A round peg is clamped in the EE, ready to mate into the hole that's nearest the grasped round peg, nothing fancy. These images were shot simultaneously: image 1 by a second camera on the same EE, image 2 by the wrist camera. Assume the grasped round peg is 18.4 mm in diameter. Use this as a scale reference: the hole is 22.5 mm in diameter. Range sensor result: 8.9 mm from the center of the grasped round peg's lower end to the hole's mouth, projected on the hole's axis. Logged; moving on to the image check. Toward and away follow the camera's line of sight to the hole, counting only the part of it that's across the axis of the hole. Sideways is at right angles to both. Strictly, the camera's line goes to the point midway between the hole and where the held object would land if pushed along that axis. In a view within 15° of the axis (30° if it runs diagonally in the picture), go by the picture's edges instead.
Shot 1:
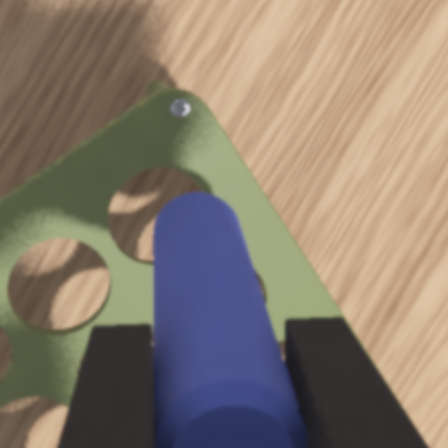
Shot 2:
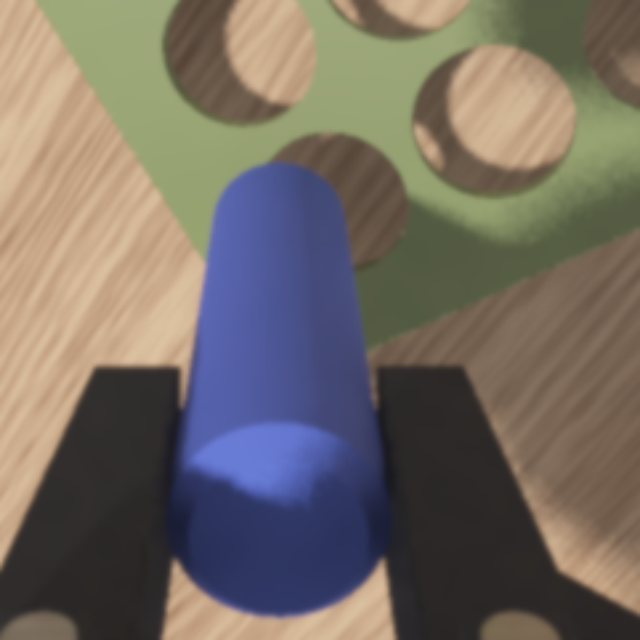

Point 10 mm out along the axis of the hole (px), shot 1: (168, 231)
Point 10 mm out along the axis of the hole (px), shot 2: (321, 231)
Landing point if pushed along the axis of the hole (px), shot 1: (186, 217)
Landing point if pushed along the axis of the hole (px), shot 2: (290, 197)
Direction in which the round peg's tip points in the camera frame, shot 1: [-0.03, -0.23, 0.97]
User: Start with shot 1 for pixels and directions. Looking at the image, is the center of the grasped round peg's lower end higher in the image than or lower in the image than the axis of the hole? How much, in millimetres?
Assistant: Lower, 0.6 mm
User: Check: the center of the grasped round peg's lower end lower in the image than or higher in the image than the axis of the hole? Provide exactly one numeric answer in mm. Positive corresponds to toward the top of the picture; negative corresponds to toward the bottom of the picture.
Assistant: -0.6
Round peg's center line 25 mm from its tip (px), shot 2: (278, 294)
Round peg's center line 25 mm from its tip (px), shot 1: (204, 283)
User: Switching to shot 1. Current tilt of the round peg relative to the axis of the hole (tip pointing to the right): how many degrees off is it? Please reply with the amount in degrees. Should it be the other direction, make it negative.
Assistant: 11
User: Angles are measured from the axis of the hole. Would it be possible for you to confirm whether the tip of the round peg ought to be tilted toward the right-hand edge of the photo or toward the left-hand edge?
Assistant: It ought to be tilted toward the left-hand edge.
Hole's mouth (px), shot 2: (332, 204)
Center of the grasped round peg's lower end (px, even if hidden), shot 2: (278, 220)
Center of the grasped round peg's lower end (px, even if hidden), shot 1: (196, 230)
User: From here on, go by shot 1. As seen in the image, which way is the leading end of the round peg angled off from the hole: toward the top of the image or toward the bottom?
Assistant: top
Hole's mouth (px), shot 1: (158, 216)
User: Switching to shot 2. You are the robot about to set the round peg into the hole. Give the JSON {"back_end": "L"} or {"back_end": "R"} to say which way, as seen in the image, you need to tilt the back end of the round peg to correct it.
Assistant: {"back_end": "L"}
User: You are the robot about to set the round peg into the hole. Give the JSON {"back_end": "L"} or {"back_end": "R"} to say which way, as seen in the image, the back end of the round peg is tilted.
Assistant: {"back_end": "R"}
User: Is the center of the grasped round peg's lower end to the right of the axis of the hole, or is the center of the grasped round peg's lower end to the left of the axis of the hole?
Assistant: Left
